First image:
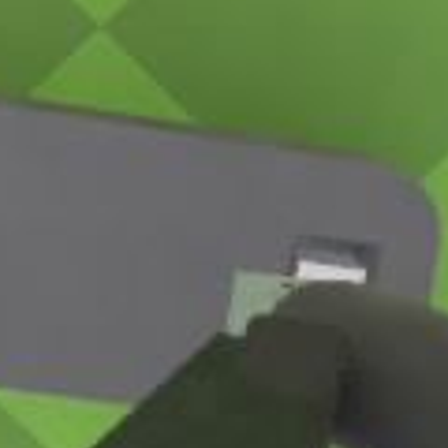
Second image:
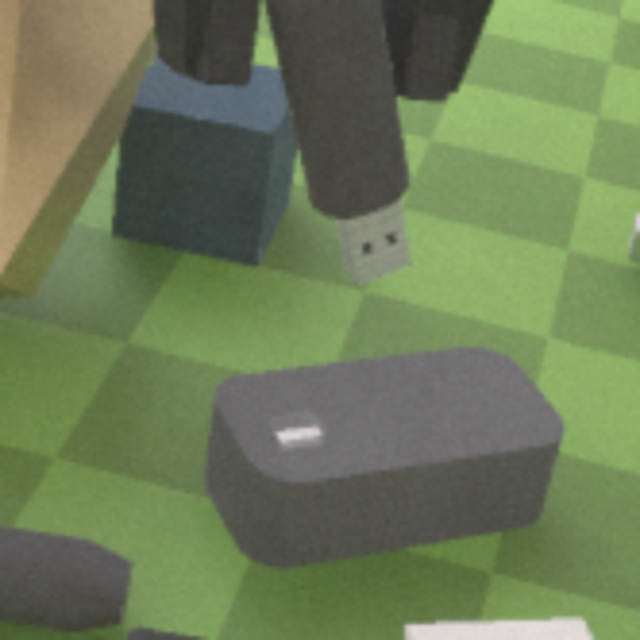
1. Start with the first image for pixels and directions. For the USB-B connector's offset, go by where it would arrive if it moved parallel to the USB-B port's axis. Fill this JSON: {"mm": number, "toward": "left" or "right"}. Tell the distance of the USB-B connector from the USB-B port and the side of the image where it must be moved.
{"mm": 7.3, "toward": "right"}
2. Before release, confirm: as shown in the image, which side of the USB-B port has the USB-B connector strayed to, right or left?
Left
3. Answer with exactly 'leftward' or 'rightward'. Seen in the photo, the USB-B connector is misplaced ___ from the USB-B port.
leftward
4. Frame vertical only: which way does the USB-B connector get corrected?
Toward the bottom
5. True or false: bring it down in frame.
True
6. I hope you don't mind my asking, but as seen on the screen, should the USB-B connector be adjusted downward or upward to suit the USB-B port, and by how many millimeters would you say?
Downward, 1.0 mm
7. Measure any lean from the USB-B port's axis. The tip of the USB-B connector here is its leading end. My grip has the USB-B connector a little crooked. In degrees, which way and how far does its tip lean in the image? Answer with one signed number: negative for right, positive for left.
19°
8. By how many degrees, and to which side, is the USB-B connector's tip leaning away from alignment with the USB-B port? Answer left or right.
19 degrees, left
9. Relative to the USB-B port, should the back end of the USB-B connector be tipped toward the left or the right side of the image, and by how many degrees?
Toward the left side, 19 degrees
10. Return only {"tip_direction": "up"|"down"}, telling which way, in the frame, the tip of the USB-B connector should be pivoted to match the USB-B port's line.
{"tip_direction": "down"}
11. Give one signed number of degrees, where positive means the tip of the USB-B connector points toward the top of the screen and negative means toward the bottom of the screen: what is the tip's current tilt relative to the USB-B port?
3
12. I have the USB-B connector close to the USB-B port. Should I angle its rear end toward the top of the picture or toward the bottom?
Top
